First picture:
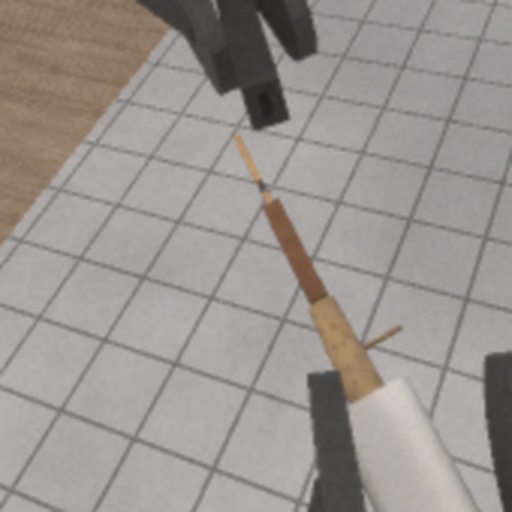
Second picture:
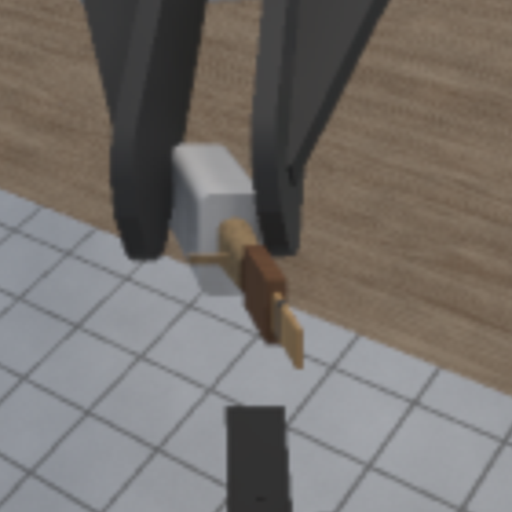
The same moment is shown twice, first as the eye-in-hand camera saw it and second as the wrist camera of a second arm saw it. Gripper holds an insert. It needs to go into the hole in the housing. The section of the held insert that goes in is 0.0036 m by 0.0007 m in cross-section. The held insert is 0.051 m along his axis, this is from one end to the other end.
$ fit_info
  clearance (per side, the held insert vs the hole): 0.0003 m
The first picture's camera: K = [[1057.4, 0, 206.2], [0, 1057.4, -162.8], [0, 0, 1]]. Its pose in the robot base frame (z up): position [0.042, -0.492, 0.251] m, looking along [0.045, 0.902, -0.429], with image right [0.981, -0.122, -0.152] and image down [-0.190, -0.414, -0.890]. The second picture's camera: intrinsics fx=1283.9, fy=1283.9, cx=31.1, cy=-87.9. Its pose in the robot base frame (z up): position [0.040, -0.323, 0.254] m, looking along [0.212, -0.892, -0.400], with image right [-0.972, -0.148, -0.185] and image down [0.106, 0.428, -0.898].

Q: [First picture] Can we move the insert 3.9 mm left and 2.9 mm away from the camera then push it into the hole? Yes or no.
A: No. That move goes the wrong way. Swing the insert's rear end 11° left and 19° toward the camera, pivoting on its tip. Twist it 4° clockwise, as seen from its rear end. Shift the insert 3.9 mm right and 2.9 mm away from the camera. Then push it straight in.
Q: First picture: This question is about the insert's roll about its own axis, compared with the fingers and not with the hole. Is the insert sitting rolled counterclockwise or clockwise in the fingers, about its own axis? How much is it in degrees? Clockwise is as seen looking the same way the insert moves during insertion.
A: counterclockwise, 8°
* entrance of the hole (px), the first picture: (265, 105)
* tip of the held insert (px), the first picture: (238, 141)
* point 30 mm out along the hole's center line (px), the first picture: (337, 339)
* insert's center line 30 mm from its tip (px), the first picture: (384, 429)
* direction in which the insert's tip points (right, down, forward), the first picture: [-0.40, -0.64, 0.66]
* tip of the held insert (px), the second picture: (299, 349)
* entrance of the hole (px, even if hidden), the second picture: (255, 439)
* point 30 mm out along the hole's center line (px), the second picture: (246, 216)
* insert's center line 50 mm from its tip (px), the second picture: (199, 190)
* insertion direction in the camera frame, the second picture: [-0.13, 0.37, -0.92]
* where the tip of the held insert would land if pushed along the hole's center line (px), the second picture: (305, 411)
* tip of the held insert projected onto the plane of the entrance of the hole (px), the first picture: (227, 96)
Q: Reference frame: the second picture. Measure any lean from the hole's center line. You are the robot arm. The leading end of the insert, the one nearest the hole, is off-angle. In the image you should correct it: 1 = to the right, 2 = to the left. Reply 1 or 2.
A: 2
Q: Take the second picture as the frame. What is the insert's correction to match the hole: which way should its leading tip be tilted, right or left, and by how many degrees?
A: Left, 11 degrees
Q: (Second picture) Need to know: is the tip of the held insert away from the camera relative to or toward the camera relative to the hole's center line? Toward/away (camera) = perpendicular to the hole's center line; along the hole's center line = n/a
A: toward
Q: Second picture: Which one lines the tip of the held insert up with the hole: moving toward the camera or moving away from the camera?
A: away
